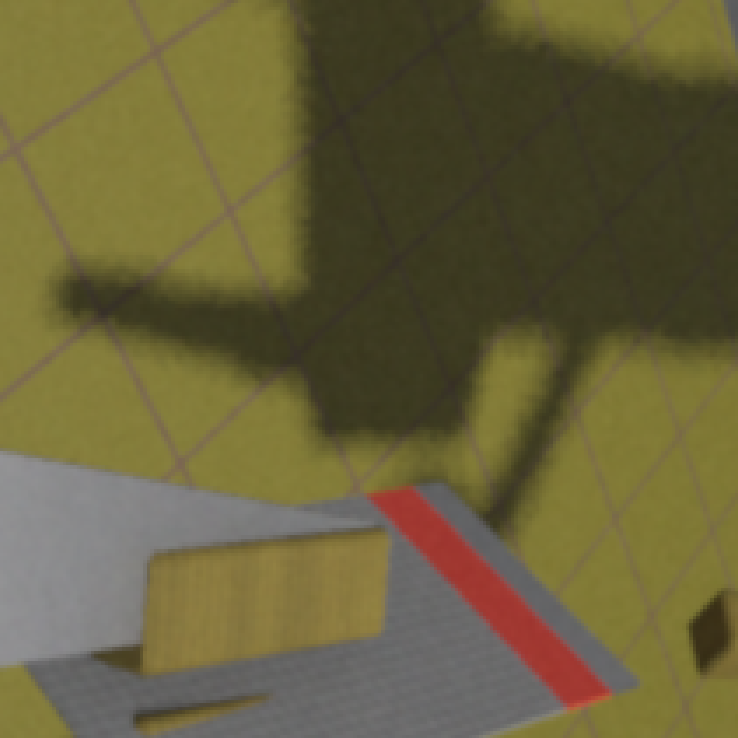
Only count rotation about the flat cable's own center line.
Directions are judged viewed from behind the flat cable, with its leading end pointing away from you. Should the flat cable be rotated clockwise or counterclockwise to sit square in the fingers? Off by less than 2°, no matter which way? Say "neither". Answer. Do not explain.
Counterclockwise
